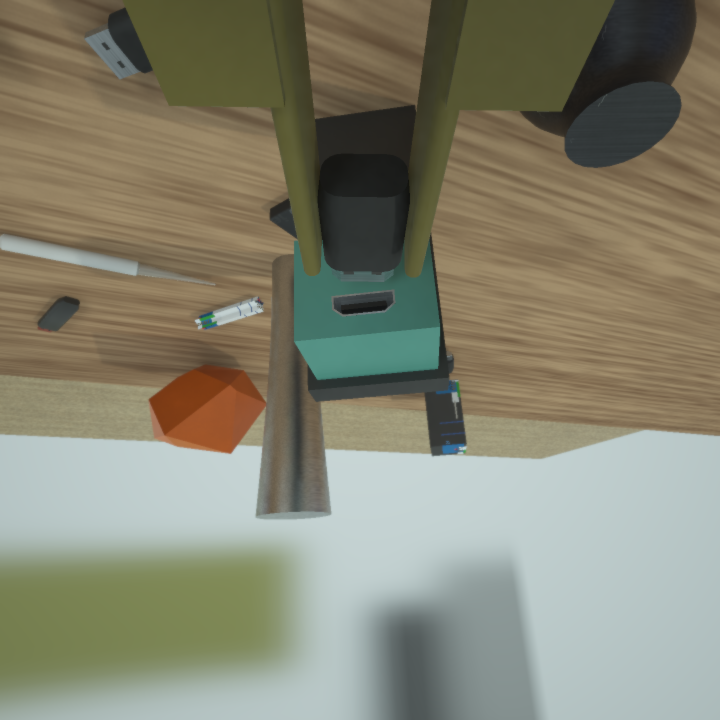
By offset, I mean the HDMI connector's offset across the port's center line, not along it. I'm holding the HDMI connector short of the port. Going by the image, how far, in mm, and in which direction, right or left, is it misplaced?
1.5 mm, right

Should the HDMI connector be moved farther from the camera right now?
No

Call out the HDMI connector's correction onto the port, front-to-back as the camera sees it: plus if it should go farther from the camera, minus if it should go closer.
-3.4 mm

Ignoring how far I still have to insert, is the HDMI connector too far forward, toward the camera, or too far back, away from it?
It's too far back.

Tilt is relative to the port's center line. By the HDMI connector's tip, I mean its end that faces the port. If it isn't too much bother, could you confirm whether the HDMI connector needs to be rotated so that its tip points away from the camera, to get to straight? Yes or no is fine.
No

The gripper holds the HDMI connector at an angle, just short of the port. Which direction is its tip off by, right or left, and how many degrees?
Left, 6.6 degrees

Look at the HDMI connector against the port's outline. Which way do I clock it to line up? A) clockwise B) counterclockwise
B

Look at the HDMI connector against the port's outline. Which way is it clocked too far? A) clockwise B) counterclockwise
A
